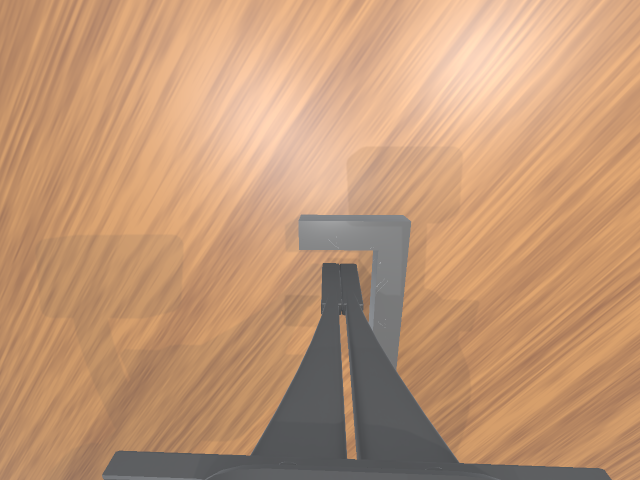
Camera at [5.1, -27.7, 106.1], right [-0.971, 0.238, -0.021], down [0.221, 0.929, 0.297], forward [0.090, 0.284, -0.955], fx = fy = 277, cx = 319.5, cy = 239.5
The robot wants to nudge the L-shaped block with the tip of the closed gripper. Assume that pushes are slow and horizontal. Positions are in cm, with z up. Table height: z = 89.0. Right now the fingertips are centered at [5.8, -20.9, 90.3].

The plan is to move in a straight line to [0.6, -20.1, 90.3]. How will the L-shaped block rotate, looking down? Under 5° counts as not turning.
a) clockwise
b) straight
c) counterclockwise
a

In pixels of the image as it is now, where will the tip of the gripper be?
[427, 261]

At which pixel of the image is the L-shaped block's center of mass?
[373, 291]

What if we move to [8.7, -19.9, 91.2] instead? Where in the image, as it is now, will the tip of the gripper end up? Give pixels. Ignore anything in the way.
[296, 298]

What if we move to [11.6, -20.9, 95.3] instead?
[221, 337]
